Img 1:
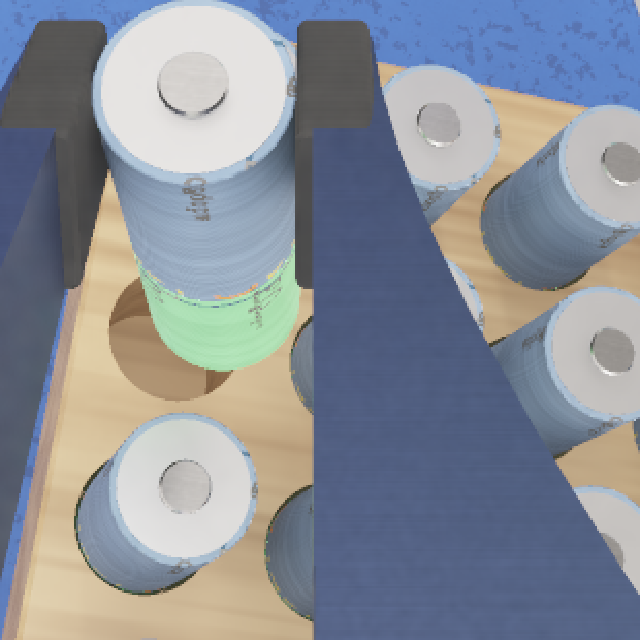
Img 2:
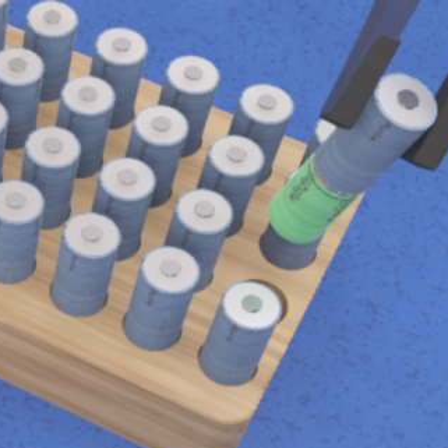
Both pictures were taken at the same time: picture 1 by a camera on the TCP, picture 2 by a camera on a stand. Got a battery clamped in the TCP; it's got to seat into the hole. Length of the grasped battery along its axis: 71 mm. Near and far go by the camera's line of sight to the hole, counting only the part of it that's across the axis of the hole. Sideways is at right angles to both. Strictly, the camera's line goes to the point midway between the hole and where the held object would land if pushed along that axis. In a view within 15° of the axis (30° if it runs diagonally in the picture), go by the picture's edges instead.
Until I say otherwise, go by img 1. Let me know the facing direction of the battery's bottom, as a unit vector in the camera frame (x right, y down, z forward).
[0.00, 0.42, 0.91]
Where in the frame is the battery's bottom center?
(225, 297)
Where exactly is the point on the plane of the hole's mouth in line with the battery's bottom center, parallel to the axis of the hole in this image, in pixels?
(173, 365)
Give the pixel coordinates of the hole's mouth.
(176, 332)
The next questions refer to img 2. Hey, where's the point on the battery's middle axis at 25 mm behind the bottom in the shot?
(331, 180)
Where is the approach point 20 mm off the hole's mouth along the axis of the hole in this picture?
(272, 271)
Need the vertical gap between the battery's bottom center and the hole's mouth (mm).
45
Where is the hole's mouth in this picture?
(258, 302)
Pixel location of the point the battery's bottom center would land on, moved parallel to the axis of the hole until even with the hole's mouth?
(263, 292)
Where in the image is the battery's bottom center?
(295, 218)
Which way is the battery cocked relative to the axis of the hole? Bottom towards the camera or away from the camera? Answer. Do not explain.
Away
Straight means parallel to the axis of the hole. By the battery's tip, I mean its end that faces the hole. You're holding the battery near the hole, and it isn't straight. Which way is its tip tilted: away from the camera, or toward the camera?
away
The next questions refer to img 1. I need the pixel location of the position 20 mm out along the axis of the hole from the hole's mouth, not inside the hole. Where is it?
(198, 303)
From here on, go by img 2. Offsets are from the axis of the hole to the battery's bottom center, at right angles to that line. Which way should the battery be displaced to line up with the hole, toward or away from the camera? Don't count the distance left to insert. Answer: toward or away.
toward
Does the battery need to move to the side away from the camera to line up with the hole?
No
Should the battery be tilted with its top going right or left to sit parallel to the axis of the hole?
Left
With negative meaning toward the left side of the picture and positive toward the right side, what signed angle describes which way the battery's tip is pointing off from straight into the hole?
-14°
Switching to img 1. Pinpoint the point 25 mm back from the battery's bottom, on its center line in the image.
(216, 237)
